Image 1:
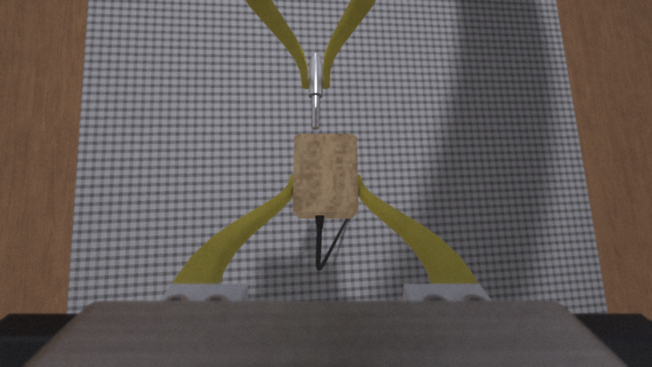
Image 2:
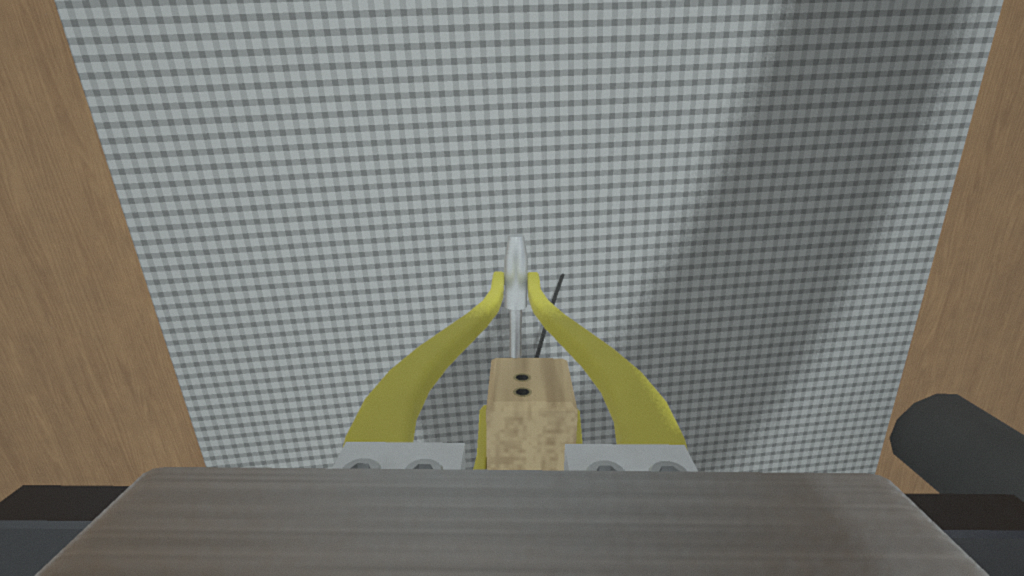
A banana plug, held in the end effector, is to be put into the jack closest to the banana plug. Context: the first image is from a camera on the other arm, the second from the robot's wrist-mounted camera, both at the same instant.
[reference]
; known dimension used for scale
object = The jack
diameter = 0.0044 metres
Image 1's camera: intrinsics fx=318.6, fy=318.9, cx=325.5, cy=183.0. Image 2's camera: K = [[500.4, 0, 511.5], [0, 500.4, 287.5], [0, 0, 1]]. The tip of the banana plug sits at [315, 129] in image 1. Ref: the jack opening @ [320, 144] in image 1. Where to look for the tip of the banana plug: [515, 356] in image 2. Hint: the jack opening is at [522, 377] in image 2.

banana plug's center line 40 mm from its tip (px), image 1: [315, 57]
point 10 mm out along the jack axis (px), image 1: [320, 125]
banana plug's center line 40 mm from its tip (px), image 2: [516, 238]
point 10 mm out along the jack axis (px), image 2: [522, 350]
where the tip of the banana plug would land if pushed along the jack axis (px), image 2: [515, 378]
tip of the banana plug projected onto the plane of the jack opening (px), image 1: [315, 144]
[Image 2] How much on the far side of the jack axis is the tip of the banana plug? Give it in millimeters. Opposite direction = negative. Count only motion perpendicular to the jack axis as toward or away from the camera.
-0.5
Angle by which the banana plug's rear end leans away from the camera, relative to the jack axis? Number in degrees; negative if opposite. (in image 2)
0
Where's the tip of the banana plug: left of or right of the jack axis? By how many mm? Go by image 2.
left, 2.3 mm
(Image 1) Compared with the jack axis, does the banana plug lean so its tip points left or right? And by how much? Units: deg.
0°
